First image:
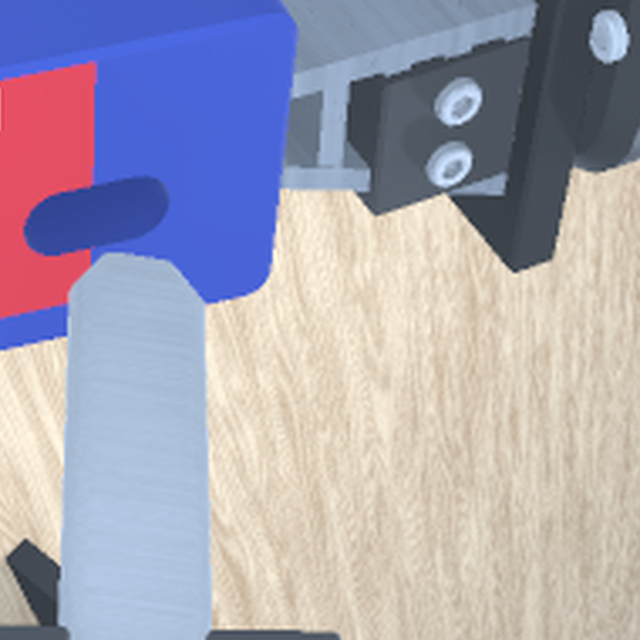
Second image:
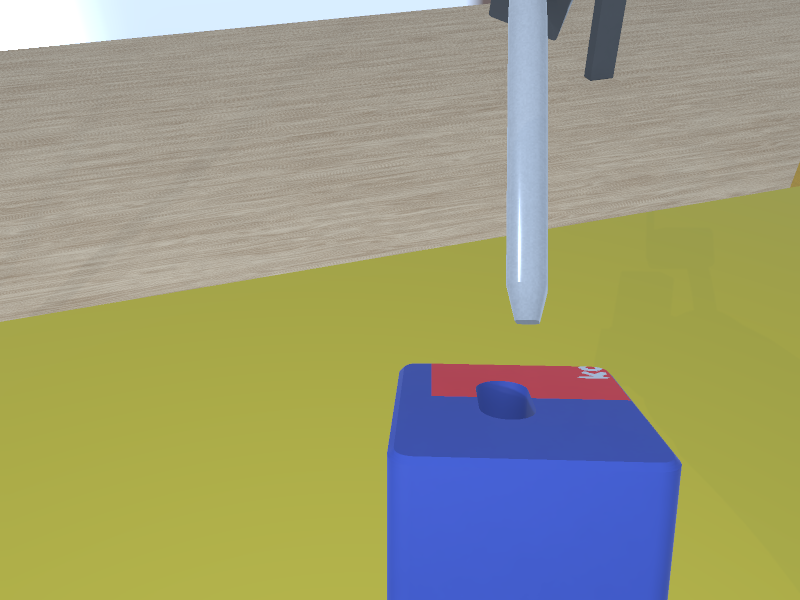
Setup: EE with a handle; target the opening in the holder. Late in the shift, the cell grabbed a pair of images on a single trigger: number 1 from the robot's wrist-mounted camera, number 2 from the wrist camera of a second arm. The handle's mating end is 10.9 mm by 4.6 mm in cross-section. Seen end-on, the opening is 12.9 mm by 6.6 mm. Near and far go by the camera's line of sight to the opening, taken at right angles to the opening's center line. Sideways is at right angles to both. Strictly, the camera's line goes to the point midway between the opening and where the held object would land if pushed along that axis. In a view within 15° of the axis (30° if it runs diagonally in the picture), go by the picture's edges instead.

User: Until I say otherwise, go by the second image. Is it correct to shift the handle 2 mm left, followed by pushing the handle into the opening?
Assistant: No. Swing the handle's back end 2.2° right and 19.0° closer to the camera, pivoting on its leading end. Turn it 10.6° counterclockwise, as seen from its back end. Then make that move, and guide it straight in.
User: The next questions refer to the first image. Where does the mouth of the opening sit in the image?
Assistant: [96, 216]
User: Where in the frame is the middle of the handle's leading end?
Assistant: [136, 269]
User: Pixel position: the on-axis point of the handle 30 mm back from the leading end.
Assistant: [136, 551]
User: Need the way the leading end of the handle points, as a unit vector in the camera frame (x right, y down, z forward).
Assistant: [0.03, -0.82, 0.58]
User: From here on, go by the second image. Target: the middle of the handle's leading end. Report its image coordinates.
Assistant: [527, 322]
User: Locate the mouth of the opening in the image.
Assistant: [504, 398]
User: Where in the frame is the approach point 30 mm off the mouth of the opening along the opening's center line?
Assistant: [515, 143]
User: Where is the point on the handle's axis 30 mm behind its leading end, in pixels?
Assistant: [528, 77]
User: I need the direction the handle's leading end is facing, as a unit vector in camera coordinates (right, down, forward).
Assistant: [-0.03, 0.99, -0.11]
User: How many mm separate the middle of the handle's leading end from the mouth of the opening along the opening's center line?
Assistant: 10 mm
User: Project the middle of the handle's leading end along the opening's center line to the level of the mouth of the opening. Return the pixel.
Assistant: [523, 399]
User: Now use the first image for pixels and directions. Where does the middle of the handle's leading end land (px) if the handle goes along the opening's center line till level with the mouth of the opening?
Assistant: [99, 194]
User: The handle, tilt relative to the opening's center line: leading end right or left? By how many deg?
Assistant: right, 17.6°
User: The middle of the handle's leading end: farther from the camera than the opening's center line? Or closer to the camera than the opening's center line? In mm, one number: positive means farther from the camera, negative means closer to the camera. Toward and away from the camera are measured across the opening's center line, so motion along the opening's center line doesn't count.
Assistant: -2
